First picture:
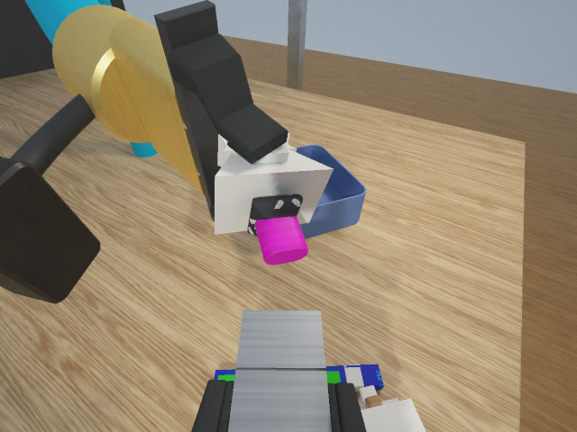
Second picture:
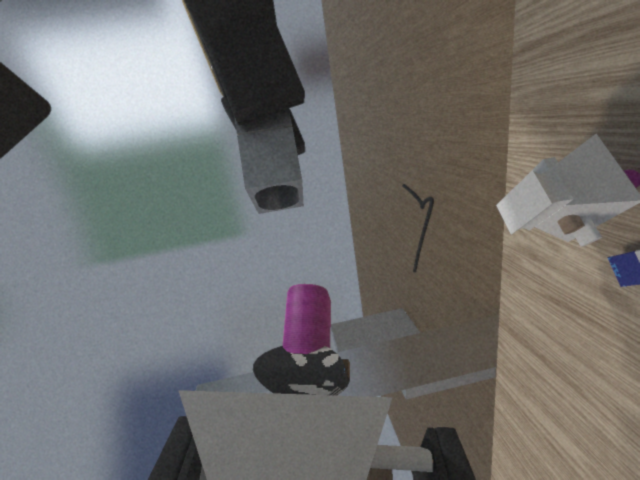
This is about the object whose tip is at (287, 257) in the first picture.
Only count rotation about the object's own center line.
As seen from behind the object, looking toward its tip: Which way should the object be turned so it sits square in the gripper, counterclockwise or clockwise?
clockwise
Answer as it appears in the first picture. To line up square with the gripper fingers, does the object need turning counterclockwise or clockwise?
counterclockwise
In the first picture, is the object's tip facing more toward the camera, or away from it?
toward
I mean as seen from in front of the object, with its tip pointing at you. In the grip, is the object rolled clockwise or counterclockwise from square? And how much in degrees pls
8 degrees clockwise
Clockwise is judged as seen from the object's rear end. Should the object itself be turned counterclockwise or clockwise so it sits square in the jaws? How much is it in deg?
8 degrees clockwise
